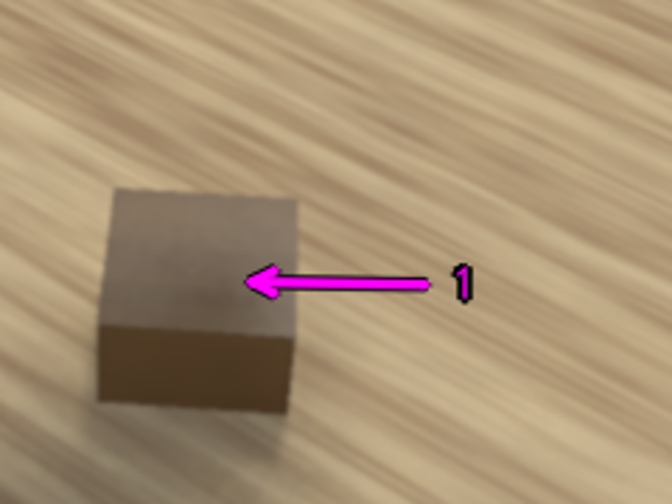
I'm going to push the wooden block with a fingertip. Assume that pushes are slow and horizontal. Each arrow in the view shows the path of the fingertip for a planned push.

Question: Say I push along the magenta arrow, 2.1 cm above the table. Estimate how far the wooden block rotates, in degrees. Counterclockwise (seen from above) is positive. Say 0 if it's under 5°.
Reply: 0
